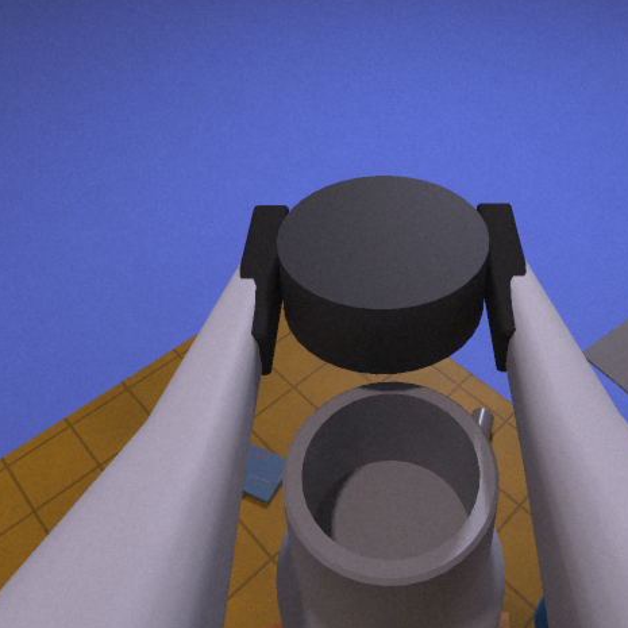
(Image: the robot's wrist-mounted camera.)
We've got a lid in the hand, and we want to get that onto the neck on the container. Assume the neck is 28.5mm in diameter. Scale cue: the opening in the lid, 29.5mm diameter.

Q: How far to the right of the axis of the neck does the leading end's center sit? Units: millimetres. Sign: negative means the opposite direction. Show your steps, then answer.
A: Leading end at (383, 296), neck at (390, 468)
Gap along the axis ≈ 3.6 mm
Pushed straight on, it lands at (383, 312)
Its miss has a component of 6.1 px to the left
Scale that way ≈ 6.76 px/mm
Offset = 6.1 / 6.76 = 0.9 mm
=> -0.9
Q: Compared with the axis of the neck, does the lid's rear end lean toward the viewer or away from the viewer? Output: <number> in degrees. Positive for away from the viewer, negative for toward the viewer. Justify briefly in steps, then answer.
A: Leading end at (383, 296)
10 mm back along its center line: (383, 248)
If it were straight, that would be at (383, 250)
The difference has a component of 1.6 px away from the viewer
At about 4.36 px/mm, that's 1.6 / 4.36 = 0.4 mm
Its rear end leans asin(0.4 / 10) = 2° that way, so its leading end points toward the viewer
=> 2
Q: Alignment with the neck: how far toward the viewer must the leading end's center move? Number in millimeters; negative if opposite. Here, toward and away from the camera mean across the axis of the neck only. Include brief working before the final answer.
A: Leading end at (383, 296), neck at (390, 468)
Gap along the axis ≈ 3.6 mm
Pushed straight on, it lands at (383, 312)
Its miss has a component of 153.5 px away from the viewer
Scale that way ≈ 5.59 px/mm
Offset = 153.5 / 5.59 = 27.5 mm
=> 27.5
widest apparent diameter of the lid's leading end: 199 px
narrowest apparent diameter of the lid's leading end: 140 px
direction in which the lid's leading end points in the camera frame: [0.00, 0.86, 0.52]
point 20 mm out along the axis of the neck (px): (390, 367)
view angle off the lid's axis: 47 deg
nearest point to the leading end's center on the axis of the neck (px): (390, 451)
